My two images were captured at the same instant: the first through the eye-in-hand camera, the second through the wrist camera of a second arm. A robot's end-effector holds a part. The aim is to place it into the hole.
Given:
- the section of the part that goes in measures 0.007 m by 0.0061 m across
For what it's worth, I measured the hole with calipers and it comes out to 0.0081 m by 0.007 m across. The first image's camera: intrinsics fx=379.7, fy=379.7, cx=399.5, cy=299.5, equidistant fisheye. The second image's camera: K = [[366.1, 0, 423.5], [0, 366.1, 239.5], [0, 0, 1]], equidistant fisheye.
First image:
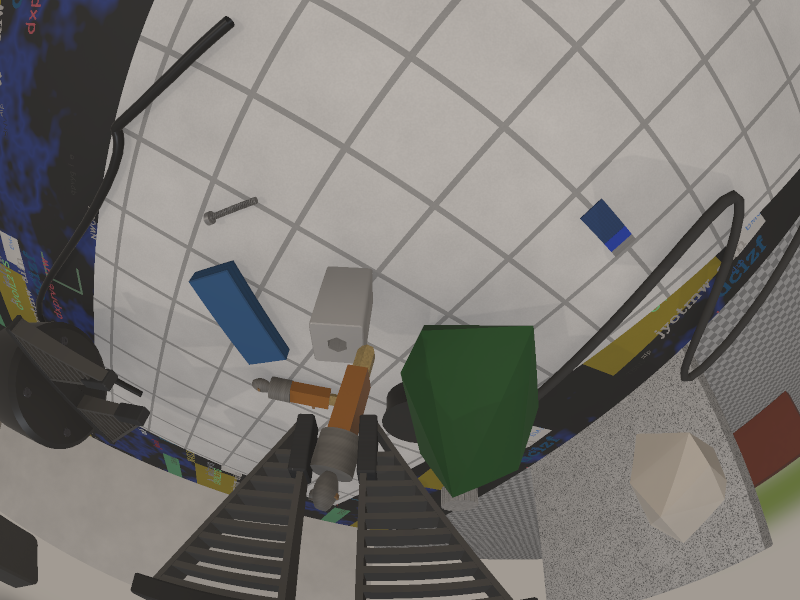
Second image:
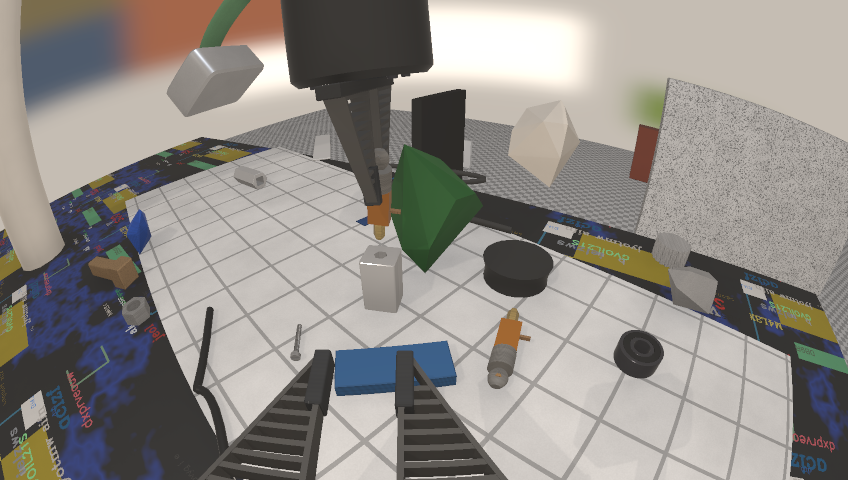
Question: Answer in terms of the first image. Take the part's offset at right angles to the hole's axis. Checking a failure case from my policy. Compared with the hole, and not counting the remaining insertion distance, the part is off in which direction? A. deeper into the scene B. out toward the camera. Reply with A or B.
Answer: B
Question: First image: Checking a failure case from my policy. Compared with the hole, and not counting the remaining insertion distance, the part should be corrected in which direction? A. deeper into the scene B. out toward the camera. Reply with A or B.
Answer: A
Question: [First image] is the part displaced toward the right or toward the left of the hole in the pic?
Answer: toward the right
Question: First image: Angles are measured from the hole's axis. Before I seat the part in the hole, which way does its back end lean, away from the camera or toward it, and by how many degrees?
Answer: Away from the camera, by 7 degrees.
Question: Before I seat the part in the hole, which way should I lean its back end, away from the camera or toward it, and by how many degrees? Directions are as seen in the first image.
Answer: Toward the camera, by 7 degrees.
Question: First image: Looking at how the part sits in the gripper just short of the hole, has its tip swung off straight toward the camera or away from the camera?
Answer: Its tip has swung 7° toward the camera.
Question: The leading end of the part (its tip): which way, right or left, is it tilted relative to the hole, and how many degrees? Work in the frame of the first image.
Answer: Right, 7°
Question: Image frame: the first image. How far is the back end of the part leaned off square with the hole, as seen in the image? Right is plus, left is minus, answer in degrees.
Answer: -7°
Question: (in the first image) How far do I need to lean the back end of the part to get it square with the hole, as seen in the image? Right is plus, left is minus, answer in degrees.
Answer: 7°
